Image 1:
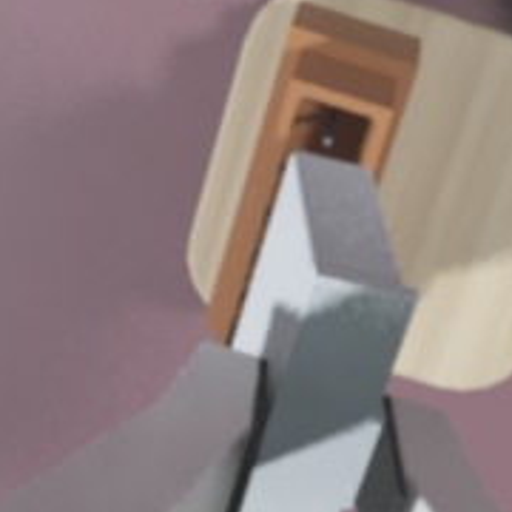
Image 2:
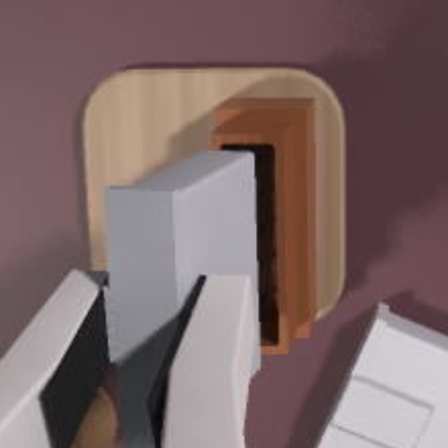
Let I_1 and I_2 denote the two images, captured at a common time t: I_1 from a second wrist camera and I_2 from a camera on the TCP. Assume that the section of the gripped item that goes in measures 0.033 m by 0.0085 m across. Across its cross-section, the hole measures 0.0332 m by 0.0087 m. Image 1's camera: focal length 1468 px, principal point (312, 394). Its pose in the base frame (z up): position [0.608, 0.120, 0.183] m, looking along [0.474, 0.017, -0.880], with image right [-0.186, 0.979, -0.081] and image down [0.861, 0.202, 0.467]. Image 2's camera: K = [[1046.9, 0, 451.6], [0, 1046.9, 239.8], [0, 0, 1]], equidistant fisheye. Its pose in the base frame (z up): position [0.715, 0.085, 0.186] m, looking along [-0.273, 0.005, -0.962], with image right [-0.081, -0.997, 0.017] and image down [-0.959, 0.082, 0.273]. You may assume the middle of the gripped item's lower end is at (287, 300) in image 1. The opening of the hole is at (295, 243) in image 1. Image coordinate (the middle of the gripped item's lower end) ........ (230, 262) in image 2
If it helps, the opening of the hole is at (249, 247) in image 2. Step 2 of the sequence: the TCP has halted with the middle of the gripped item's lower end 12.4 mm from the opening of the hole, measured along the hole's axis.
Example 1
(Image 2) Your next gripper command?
Swing the gripped item's tail end 10° to the right, pivoting on its leading end. Shift the gripped item 1 mm to the right and 1 mm toward the bottom of the picture. Then guide it straight in.
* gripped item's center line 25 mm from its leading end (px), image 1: (305, 426)
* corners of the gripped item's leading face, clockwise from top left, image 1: (292, 148), (373, 168), (283, 435), (209, 420)
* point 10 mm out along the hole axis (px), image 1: (287, 278)
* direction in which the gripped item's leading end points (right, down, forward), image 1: [-0.08, -0.52, 0.85]
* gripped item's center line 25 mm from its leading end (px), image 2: (161, 317)
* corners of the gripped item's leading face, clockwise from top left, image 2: (199, 149), (255, 151), (261, 370), (208, 364)
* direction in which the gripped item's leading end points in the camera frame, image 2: [0.15, -0.26, 0.95]
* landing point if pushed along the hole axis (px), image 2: (244, 239)
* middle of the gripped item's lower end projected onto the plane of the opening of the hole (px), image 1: (298, 255)

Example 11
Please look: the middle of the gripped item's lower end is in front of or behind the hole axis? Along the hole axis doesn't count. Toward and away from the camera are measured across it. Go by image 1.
behind

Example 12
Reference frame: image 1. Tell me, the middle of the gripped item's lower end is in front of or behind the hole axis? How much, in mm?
behind, 1 mm
